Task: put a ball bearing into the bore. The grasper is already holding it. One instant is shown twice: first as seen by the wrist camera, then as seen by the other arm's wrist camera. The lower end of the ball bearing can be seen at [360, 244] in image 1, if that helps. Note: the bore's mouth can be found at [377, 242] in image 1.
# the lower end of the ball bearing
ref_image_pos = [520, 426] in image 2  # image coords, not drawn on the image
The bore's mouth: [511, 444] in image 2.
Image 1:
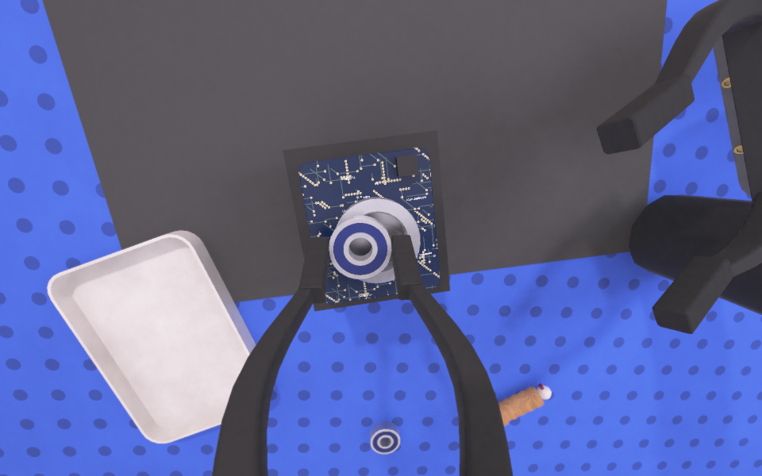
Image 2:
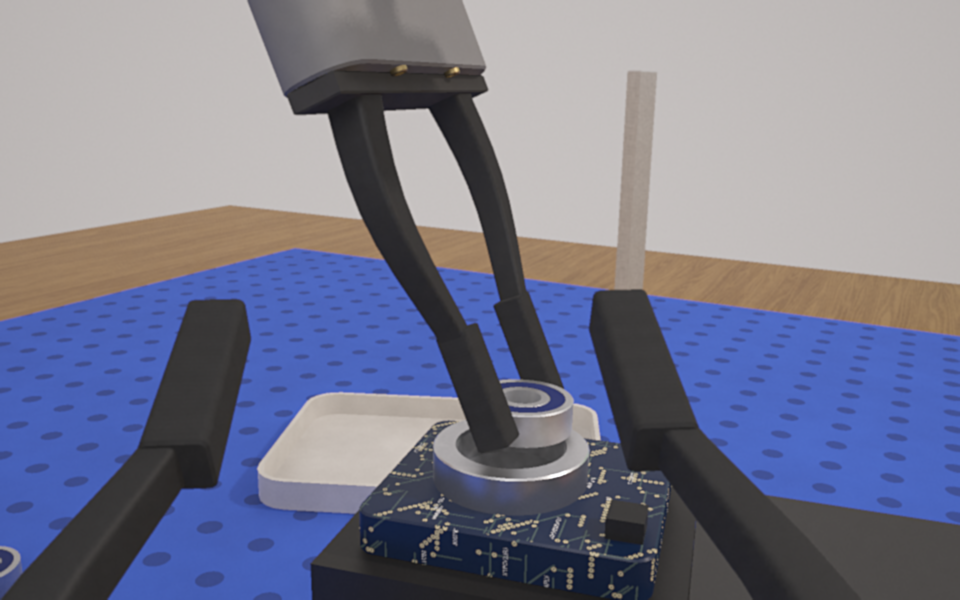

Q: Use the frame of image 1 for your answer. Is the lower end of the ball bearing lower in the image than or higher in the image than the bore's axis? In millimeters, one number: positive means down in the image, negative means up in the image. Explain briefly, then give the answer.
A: Leading end at [360, 244], bore at [377, 242]
Gap along the axis ≈ 2.1 mm
Pushed straight in, it lands at [360, 243]
Its miss has a component of 1.0 px down in the image
Scale that way ≈ 1.81 px/mm
Offset = 1.0 / 1.81 = 0.6 mm
Answer: 0.6
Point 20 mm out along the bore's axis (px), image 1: [380, 252]
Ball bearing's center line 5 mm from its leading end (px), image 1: [360, 247]
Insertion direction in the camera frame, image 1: [-0.07, -0.22, 0.97]
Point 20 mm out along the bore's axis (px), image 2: [512, 381]
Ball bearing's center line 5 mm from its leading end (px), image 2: [521, 411]
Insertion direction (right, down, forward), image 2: [-0.02, 0.97, 0.25]
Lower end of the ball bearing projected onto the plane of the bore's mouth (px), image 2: [520, 432]
